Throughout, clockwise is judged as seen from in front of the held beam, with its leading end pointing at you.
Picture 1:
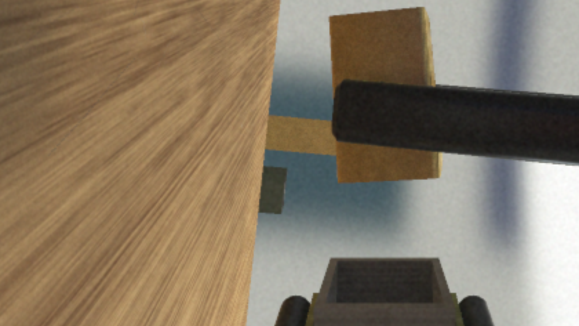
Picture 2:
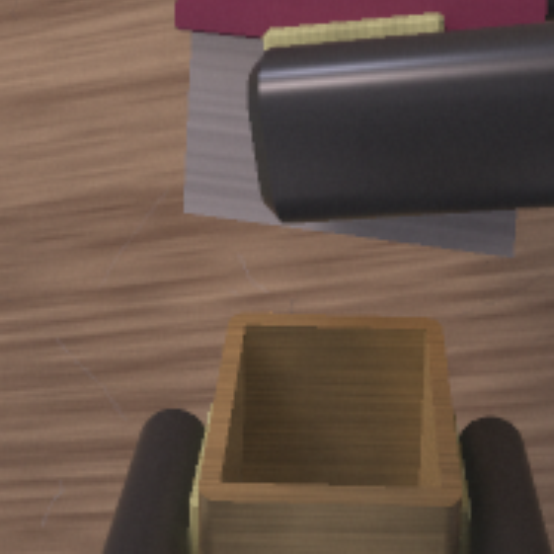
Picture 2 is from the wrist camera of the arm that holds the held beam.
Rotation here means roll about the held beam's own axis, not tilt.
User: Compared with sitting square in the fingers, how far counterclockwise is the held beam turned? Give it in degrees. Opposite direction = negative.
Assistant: 0
